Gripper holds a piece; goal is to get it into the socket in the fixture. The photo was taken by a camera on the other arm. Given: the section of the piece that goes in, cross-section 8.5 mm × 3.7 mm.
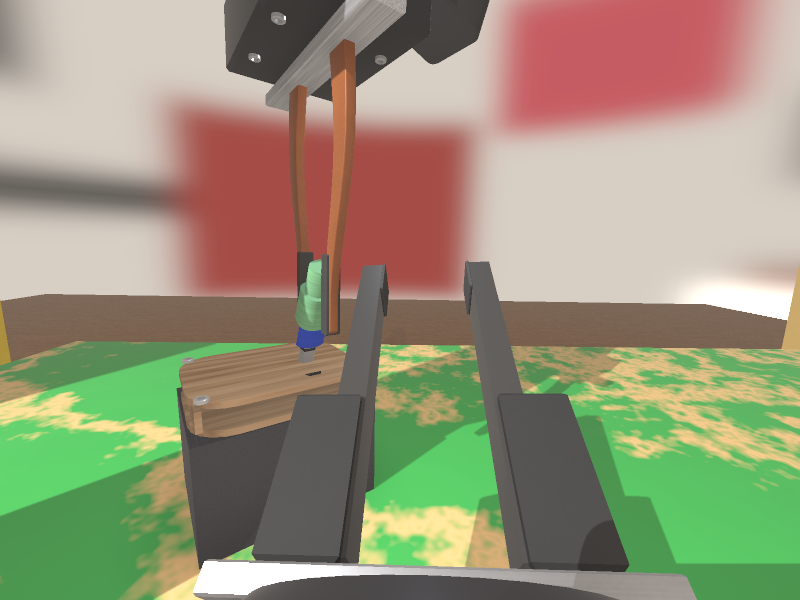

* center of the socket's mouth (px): (314, 373)
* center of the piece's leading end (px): (306, 360)
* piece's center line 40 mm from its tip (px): (317, 303)
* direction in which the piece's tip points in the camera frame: [-0.28, 0.79, 0.55]
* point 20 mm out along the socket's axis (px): (313, 338)
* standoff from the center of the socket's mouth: 7.1 mm
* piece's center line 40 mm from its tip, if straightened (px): (304, 287)
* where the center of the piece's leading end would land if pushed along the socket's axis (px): (306, 372)
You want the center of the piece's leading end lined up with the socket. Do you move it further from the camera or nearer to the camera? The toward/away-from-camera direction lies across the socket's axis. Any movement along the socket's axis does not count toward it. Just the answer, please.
nearer
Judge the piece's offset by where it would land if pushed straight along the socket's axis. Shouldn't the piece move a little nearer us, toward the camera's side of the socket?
Yes
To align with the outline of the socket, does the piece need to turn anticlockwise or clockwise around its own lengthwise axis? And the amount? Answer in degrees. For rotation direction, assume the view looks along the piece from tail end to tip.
Can't tell exactly from this view: somewhere between 17° clockwise and 12° anticlockwise. A closer look or another angle would help.
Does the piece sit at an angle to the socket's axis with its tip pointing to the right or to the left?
left
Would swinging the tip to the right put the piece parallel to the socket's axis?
yes
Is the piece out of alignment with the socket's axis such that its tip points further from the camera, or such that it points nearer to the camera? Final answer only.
further
